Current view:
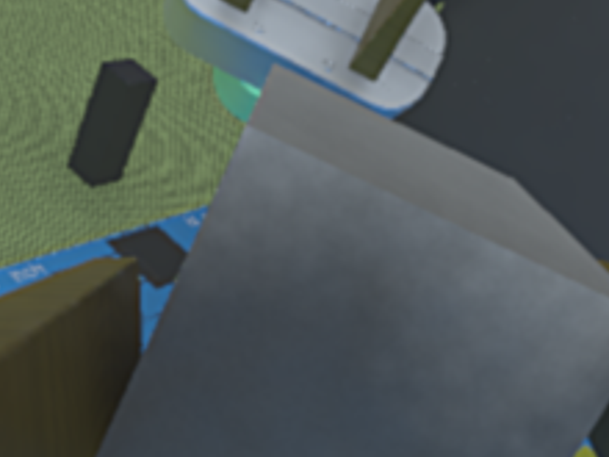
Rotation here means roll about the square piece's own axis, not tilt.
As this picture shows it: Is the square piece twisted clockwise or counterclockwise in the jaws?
Clockwise
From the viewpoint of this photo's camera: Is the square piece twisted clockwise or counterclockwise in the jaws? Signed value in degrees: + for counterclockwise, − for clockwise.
-25
